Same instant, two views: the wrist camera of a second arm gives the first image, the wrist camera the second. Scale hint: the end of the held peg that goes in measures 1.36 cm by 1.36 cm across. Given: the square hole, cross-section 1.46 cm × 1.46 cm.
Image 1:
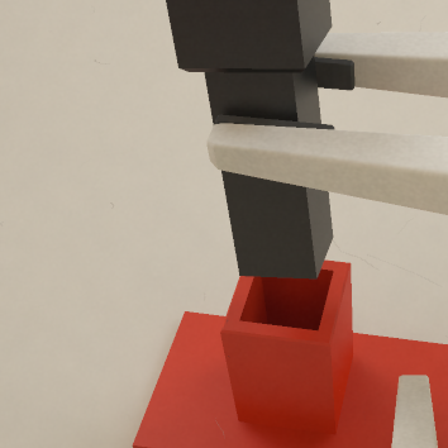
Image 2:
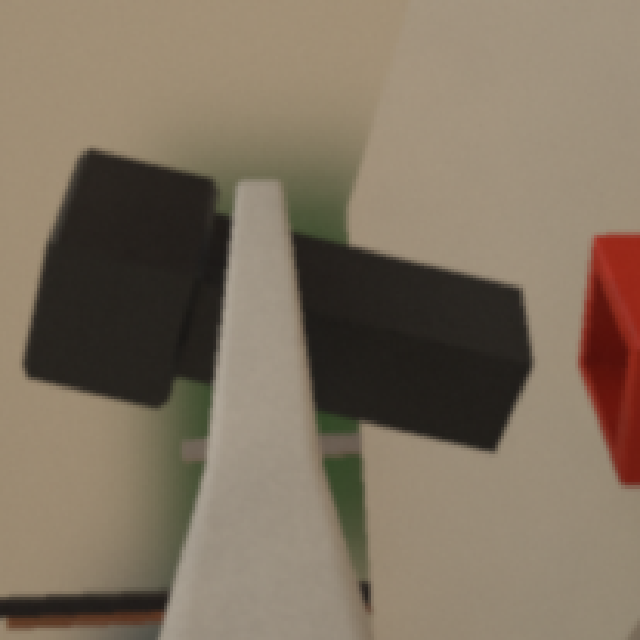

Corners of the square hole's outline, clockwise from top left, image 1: (259, 261), (333, 270), (318, 330), (239, 320)
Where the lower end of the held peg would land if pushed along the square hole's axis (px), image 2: (606, 365)
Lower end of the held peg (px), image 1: (287, 256)
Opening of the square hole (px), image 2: (605, 357)
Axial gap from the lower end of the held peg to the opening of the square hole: 11 mm

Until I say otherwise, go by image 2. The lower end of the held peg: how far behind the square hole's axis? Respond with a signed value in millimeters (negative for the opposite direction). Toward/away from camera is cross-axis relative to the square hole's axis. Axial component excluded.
0
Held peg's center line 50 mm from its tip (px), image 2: (87, 267)
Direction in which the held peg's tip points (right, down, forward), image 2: [0.97, 0.24, 0.04]

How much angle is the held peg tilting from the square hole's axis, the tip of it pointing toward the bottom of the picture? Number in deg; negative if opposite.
15
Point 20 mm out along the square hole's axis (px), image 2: (433, 364)
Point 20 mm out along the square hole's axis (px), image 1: (279, 220)
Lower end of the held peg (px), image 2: (508, 369)

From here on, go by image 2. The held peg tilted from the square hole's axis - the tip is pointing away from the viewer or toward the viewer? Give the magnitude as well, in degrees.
Away, 5°

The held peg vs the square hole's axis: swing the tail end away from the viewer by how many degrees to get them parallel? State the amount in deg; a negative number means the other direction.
5
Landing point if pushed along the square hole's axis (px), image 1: (292, 297)
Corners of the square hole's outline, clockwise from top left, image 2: (595, 268), (629, 351), (615, 450), (584, 363)
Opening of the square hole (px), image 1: (287, 295)
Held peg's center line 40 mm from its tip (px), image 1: (257, 35)

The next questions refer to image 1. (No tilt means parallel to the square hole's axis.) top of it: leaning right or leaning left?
left
